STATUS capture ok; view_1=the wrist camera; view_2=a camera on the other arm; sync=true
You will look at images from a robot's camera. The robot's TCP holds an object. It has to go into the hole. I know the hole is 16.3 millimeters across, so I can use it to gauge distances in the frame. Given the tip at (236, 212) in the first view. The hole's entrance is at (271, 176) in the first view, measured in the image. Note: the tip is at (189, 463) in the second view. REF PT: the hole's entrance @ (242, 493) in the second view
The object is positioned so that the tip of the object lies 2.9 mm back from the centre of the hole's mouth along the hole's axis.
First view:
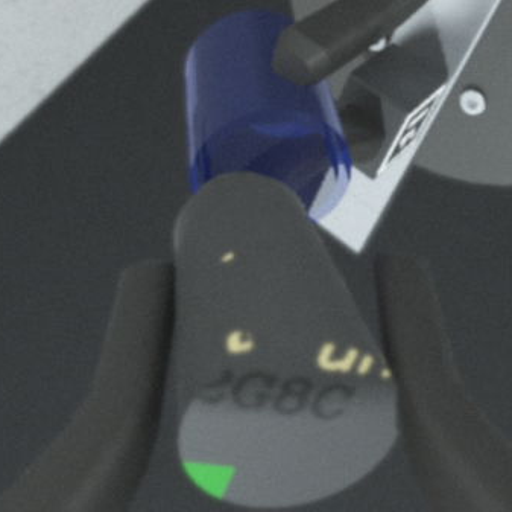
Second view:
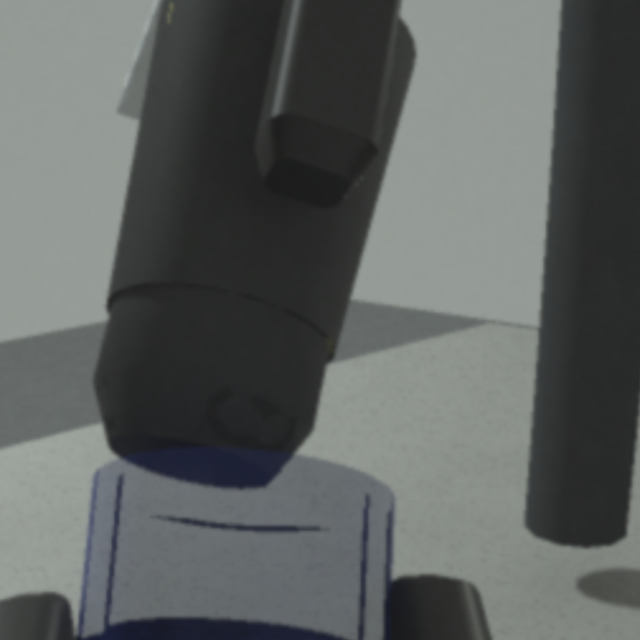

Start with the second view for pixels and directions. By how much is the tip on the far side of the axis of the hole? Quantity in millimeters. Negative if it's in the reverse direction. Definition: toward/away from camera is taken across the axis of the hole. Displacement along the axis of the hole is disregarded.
3.9

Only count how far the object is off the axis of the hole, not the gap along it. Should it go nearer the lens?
Yes

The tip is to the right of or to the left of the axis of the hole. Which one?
left

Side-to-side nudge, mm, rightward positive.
3.7 mm

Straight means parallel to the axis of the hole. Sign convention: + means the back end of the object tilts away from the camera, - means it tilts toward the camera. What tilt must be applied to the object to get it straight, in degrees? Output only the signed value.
+3

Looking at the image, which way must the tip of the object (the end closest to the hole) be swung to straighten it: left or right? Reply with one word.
right

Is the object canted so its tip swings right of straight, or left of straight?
Left
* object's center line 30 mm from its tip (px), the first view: (285, 402)
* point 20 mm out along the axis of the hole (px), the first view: (293, 301)
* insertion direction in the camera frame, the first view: [-0.08, -0.60, 0.80]
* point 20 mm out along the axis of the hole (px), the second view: (261, 215)
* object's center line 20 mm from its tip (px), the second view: (249, 199)
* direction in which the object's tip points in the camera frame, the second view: [-0.22, 0.94, -0.26]
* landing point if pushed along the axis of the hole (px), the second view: (186, 504)
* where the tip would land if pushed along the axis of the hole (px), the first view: (234, 196)

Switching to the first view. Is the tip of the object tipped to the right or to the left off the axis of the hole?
left

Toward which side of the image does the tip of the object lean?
Left
